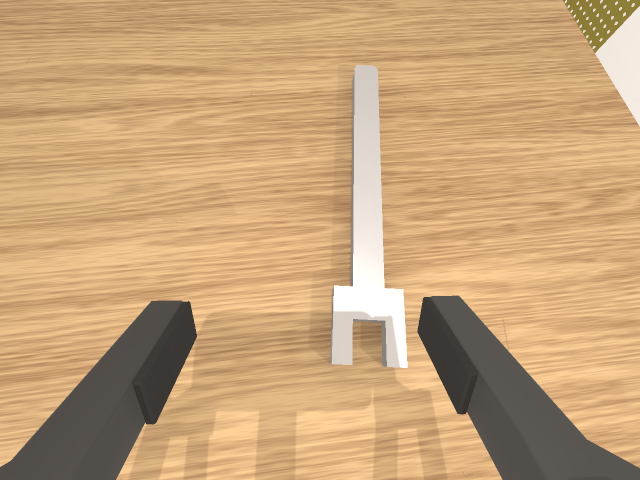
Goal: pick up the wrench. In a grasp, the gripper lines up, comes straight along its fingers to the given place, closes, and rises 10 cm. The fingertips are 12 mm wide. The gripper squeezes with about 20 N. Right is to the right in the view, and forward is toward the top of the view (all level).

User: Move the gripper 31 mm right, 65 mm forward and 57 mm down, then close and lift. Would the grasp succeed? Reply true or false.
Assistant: true

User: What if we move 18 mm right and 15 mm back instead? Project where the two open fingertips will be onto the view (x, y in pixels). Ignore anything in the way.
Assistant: [257, 380] and [494, 374]

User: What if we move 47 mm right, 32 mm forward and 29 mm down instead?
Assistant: [353, 243] and [502, 242]
